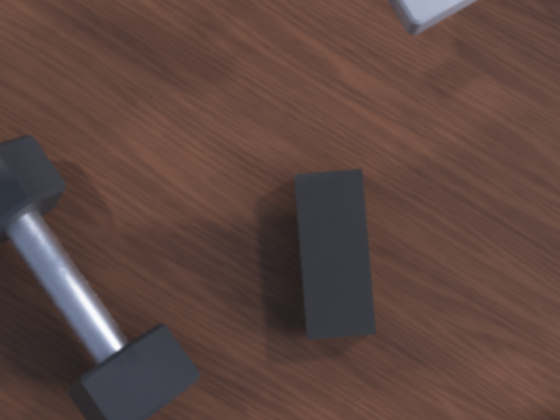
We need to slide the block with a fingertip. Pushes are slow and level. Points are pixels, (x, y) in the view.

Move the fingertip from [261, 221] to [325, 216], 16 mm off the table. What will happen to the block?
It slides, and turns clockwise by about 30° (seen from above).
